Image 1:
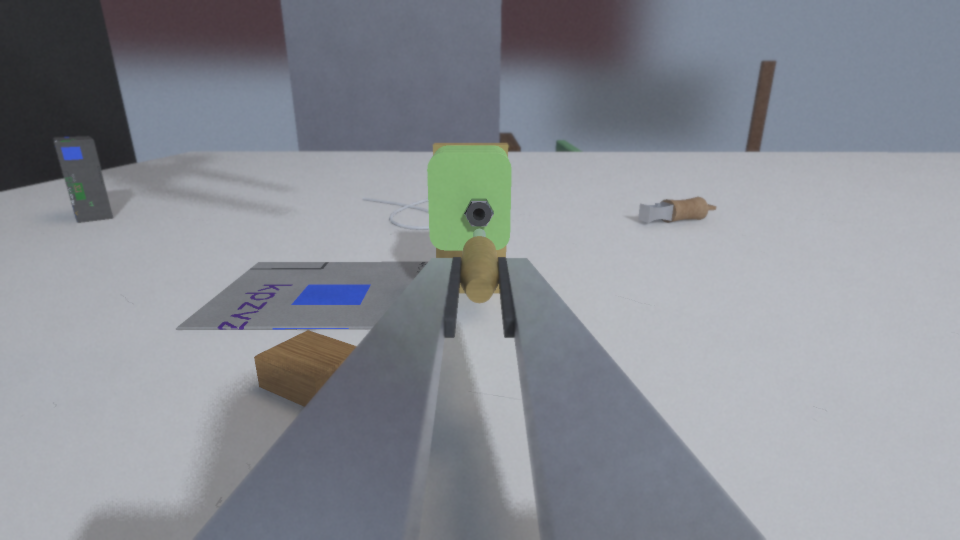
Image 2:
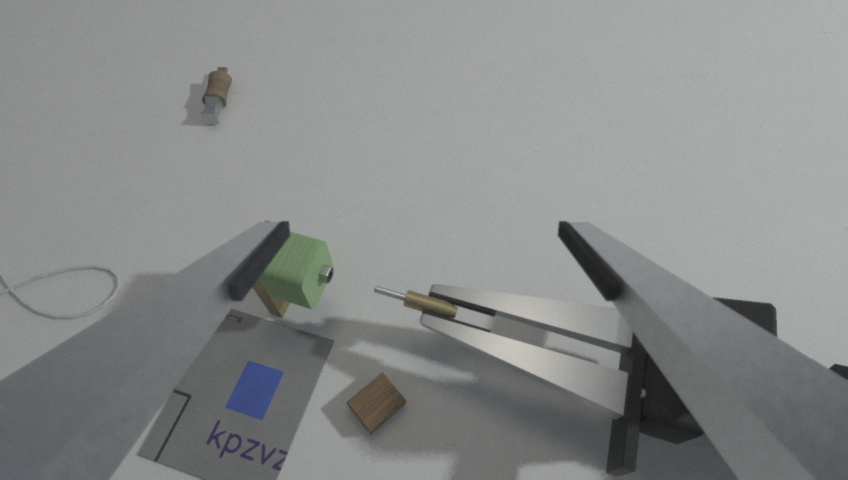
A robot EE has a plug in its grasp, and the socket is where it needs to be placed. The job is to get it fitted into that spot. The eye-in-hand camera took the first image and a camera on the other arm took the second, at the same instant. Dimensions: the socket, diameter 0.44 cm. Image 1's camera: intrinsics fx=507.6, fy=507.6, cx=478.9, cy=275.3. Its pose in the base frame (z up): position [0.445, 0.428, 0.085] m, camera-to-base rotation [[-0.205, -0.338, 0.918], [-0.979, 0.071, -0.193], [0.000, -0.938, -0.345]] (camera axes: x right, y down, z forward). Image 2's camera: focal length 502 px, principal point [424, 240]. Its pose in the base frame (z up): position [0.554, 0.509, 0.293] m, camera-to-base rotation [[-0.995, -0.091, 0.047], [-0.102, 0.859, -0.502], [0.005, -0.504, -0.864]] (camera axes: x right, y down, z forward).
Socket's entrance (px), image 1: [479, 214]
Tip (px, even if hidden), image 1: [479, 234]
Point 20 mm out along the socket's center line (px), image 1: [478, 228]
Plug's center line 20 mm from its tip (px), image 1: [479, 254]
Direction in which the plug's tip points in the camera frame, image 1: [0.00, -0.35, 0.94]
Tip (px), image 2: [374, 288]
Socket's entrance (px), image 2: [330, 275]
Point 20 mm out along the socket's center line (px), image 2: [364, 285]
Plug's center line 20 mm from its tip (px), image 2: [409, 299]
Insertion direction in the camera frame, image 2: [-0.95, -0.27, 0.15]
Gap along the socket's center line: 26.2 mm
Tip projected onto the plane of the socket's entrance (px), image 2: [330, 275]
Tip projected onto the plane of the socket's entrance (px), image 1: [479, 214]
